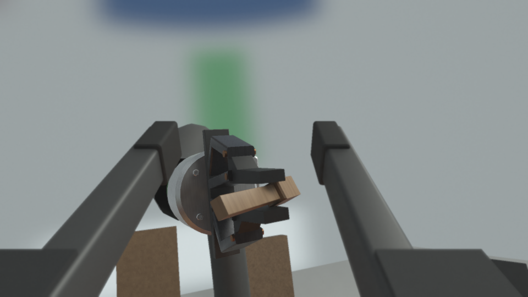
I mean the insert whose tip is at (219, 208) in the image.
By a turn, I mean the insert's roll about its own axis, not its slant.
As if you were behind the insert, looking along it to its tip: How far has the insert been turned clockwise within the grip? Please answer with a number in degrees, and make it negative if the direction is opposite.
24.3
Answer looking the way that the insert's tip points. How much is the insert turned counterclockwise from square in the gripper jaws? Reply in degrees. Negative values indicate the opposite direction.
-24.3
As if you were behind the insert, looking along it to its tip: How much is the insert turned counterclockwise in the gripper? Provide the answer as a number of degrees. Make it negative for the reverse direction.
-24.3
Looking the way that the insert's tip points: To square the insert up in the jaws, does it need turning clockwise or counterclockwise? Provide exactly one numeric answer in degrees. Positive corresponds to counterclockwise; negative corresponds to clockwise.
24.3
